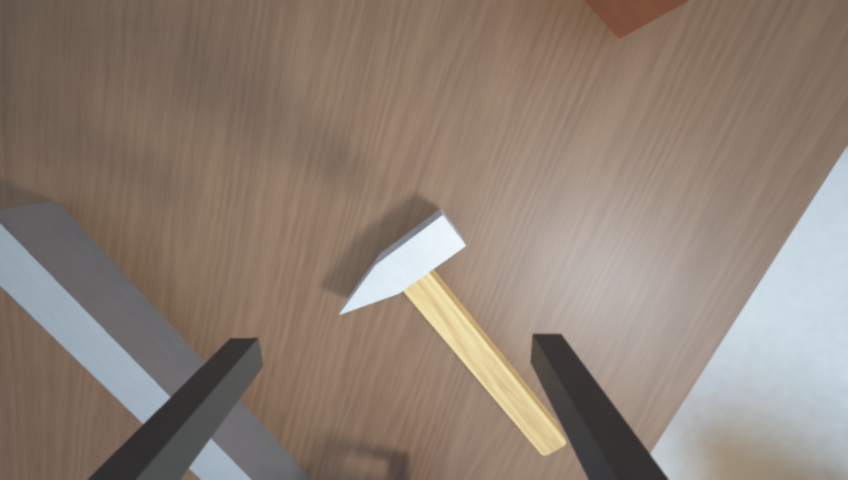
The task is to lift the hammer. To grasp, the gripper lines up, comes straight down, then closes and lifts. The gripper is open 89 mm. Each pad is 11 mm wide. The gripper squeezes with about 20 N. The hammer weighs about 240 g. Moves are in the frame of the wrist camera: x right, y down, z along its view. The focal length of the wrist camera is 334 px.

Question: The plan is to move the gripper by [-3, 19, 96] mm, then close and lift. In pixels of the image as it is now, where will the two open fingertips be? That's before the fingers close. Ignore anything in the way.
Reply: [332, 328] and [476, 326]

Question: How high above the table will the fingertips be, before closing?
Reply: 8 mm

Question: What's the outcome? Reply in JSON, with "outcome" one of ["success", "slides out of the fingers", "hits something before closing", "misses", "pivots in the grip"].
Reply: {"outcome": "hits something before closing"}

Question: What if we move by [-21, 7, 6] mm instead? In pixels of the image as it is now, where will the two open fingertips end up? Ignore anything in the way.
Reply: [212, 364] and [463, 360]

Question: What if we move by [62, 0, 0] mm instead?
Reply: [449, 348] and [715, 345]
